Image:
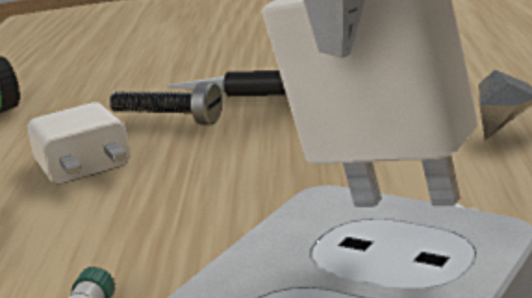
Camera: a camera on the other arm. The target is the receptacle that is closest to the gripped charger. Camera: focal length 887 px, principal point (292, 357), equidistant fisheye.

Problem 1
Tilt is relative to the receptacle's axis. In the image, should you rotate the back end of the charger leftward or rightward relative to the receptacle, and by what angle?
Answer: Rightward, 11°
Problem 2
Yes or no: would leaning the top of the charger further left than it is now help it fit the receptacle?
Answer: no
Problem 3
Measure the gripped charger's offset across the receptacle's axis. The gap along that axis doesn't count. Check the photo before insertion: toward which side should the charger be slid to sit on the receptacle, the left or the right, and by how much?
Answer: The left, 4 mm
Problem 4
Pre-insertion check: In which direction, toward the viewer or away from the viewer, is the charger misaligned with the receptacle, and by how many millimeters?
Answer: Toward the viewer, 2 mm
